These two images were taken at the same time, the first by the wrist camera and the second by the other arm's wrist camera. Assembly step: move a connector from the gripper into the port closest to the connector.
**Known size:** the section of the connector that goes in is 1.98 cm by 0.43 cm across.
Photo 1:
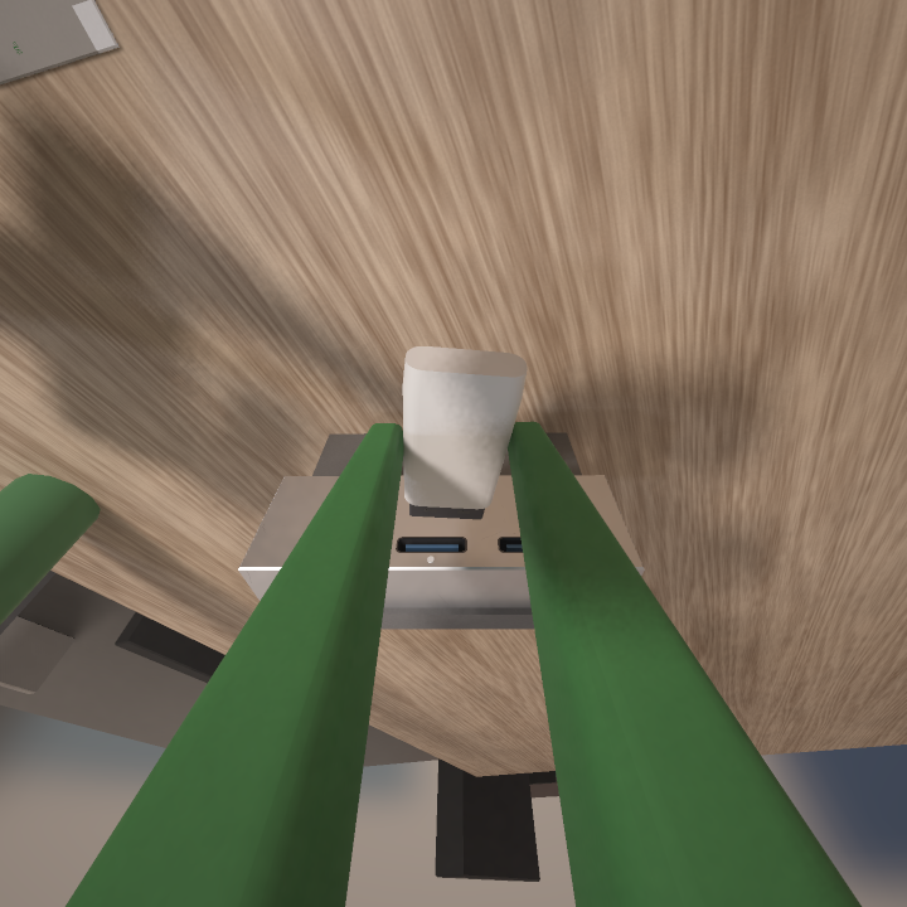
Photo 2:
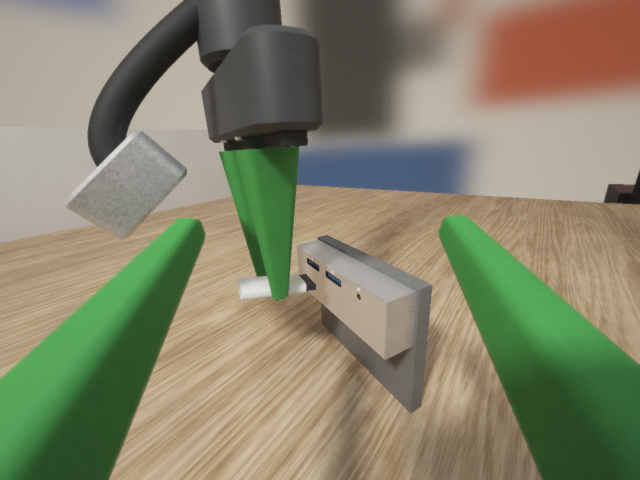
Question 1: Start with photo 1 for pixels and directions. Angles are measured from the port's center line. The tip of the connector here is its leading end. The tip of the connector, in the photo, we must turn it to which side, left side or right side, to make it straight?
right
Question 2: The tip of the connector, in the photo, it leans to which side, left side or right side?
left
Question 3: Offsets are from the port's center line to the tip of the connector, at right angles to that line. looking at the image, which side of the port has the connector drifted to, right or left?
right
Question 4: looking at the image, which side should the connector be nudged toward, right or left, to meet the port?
left
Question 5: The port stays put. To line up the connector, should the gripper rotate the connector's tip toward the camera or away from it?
Rotate the tip 8° toward the camera.
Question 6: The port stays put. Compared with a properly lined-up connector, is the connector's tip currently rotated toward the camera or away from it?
The tip is rotated 8° away from the camera.
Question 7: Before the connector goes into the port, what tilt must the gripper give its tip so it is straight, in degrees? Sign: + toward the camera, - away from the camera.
+8°
